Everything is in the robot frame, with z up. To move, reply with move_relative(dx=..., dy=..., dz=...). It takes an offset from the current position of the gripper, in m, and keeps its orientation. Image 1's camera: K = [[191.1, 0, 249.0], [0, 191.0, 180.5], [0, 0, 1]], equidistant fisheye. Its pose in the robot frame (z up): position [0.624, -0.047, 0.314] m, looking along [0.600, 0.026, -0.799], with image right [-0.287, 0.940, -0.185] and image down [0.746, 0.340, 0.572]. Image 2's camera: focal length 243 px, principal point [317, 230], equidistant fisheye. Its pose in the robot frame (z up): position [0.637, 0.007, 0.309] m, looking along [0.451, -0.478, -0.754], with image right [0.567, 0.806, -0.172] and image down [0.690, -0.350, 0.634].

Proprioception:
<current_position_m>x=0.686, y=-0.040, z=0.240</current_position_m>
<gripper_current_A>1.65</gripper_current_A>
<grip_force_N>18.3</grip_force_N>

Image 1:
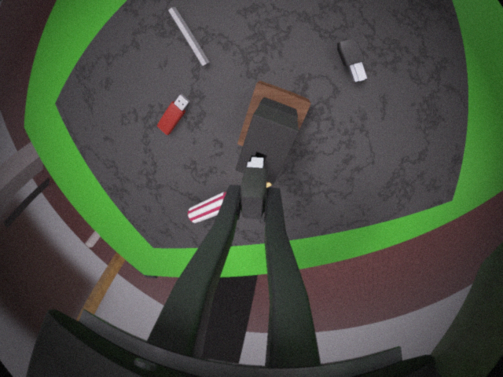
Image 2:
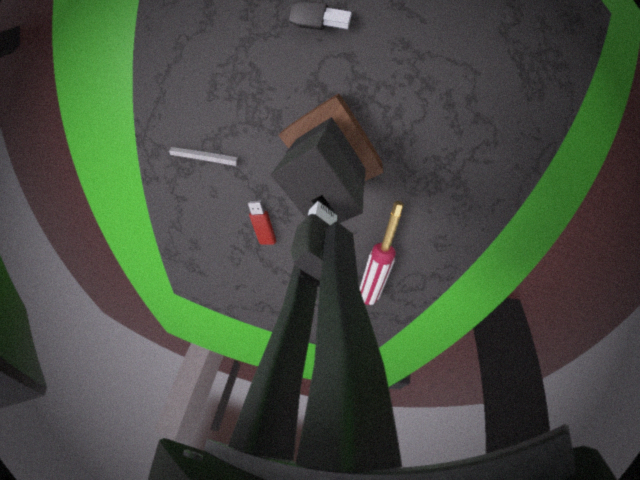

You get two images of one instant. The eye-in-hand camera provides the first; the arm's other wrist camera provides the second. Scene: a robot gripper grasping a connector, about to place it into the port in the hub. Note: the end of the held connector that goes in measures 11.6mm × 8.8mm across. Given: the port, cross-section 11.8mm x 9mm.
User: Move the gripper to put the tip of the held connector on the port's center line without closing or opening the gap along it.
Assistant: move_relative(dx=-0.001, dy=0.000, dz=0.000)
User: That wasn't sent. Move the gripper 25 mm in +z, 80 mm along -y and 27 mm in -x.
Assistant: move_relative(dx=-0.027, dy=-0.080, dz=0.025)
